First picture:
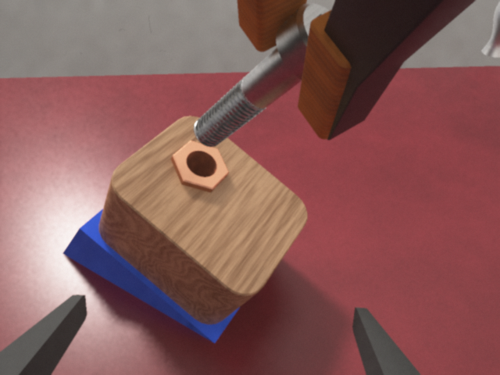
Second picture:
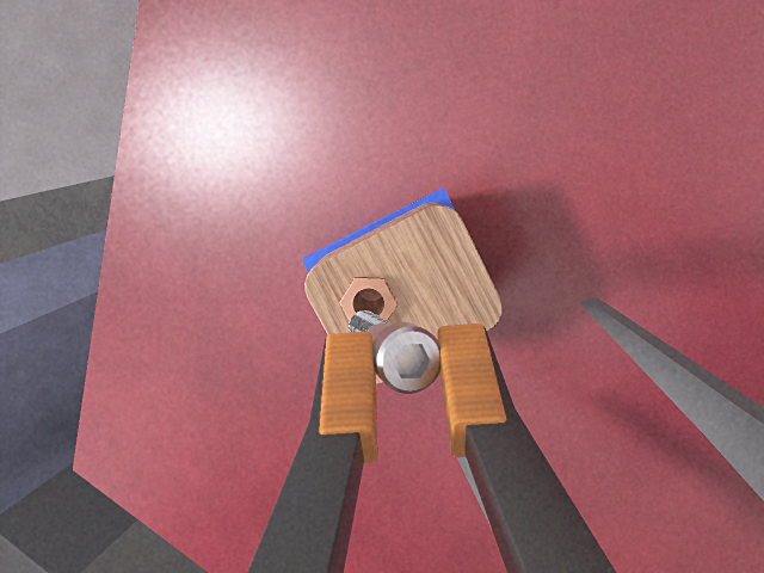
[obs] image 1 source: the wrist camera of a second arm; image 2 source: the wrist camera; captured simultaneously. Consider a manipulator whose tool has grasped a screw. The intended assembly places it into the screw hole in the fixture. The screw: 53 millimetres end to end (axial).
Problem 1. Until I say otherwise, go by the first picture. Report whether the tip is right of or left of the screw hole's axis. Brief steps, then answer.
Tip at (207,133), screw hole at (201,163)
Gap along the axis ≈ 16.6 mm
Pushed straight in, it lands at (191,163)
Its miss has a component of 9.1 px left
Scale that way ≈ 2.96 px/mm
Offset = 9.1 / 2.96 = 3.1 mm
=> left
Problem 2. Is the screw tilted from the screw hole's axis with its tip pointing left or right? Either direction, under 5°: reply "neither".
left
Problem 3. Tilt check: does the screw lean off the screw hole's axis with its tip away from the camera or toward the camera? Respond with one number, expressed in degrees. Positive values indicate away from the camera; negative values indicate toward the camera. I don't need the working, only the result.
6
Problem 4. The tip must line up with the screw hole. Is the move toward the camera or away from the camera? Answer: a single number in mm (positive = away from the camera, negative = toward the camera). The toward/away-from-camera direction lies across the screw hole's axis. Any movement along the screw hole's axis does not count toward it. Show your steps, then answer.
The first picture: tip at (207,133), screw hole at (201,163)
The second picture: tip at (363,325), screw hole at (368,303)
Let g be the gap along the axis, d the offset away from the first picture's camera, and s the offset to the right in the first picture
s ≈ -3.1 mm
In the first picture it looks 9.1 mm out along the axis: 0.64 g + 0.77 d + 0.01 s = 9.1
In the second picture it looks 7.0 mm out along the axis: 0.21 g - 0.58 d - 0.78 s = 7.0
Solving: g = 16.6 mm, d = -1.9 mm
=> 1.9
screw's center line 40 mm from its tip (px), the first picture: (289,64)
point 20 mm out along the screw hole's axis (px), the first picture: (221,127)
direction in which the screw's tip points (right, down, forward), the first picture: [-0.56, 0.30, 0.78]
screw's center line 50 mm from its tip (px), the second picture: (407,358)
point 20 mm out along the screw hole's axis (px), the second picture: (366,317)
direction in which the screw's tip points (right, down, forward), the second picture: [-0.24, -0.08, 0.97]
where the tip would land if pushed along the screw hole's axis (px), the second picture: (365,313)
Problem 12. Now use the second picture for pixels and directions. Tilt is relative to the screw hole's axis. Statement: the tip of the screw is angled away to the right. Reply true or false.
false
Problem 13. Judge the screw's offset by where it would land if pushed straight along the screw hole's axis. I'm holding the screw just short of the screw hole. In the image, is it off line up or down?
down
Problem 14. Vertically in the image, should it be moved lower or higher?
Higher
